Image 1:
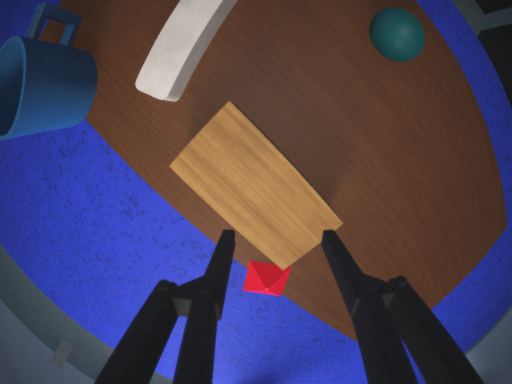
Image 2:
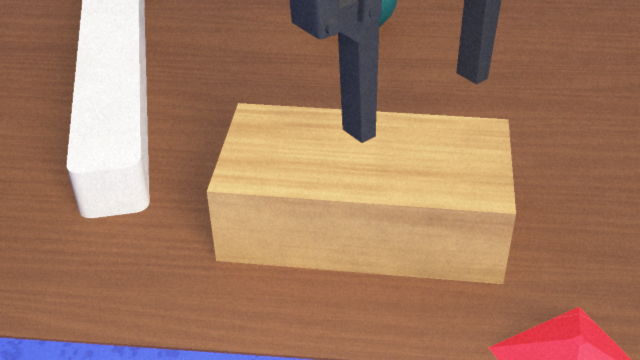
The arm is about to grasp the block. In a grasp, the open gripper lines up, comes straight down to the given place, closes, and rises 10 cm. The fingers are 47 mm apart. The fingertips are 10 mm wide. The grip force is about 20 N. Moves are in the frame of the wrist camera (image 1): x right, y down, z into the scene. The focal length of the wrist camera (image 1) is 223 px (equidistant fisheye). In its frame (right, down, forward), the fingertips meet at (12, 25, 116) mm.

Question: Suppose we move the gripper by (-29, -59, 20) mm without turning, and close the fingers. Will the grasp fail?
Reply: Yes.
